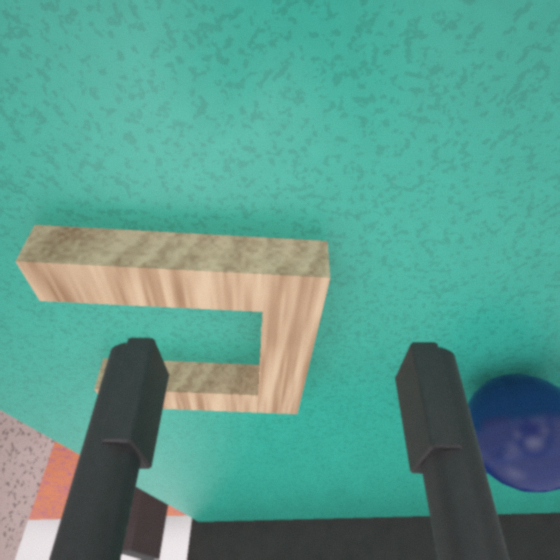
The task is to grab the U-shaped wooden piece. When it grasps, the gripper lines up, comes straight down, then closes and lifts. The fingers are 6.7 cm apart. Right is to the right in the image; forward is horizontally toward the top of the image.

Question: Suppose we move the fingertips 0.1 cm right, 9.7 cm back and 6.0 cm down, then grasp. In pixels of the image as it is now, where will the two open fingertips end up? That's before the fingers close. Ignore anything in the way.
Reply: [222, 345] and [347, 347]

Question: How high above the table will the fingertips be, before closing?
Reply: 1.0 cm

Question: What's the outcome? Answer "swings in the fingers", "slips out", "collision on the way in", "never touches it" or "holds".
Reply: holds
